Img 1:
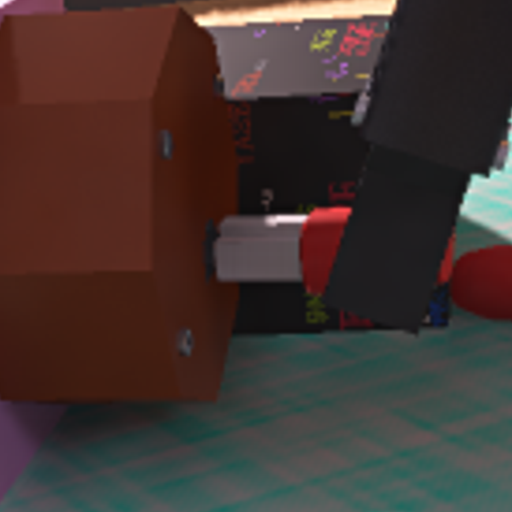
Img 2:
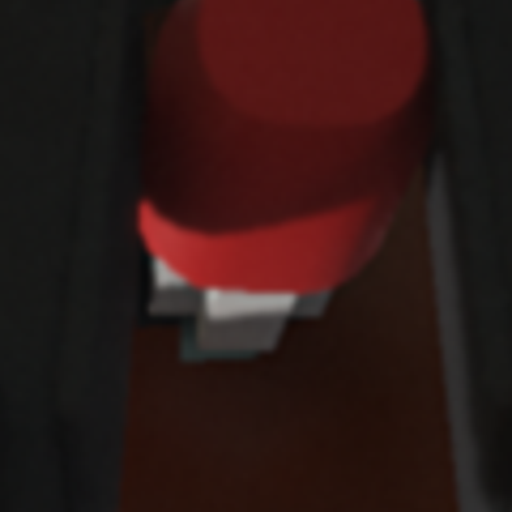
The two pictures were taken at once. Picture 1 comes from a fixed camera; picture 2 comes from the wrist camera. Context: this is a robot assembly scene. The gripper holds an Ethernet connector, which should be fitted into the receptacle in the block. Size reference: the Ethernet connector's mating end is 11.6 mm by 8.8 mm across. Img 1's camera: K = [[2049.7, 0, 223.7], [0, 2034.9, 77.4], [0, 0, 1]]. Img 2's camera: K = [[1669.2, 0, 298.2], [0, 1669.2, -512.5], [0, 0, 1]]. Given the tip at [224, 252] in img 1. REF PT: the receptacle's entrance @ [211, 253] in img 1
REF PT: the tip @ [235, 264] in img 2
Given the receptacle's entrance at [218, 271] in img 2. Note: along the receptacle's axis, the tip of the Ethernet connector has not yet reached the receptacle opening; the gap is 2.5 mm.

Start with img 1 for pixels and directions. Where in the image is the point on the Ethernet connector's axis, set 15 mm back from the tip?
[311, 251]
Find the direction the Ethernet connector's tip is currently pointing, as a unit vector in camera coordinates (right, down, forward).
[-0.95, 0.04, 0.30]
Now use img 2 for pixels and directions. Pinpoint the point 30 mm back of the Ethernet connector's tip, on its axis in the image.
[293, 89]
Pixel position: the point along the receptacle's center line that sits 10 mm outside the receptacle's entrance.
[219, 220]
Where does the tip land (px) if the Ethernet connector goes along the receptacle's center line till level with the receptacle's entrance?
[234, 277]
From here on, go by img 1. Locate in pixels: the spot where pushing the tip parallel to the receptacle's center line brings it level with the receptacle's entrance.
[210, 252]
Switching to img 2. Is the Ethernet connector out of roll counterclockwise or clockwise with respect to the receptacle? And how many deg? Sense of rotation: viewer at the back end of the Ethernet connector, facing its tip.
Clockwise, 2 degrees
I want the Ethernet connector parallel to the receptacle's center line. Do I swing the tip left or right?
Right
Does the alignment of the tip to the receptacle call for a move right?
No
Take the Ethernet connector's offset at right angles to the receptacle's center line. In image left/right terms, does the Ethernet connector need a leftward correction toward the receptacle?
Yes
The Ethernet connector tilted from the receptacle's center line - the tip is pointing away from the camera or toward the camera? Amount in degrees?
0 degrees
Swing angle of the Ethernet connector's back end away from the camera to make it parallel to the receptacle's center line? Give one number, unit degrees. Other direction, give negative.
0
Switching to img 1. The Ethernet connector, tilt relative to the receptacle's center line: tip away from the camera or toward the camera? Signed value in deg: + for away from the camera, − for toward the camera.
5
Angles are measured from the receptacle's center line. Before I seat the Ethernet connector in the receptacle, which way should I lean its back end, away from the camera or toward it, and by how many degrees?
Away from the camera, by 5 degrees.
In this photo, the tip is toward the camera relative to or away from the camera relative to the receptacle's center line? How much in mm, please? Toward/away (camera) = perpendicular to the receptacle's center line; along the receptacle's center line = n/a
Toward, 1.2 mm
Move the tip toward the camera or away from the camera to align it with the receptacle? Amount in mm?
Away, 1.2 mm
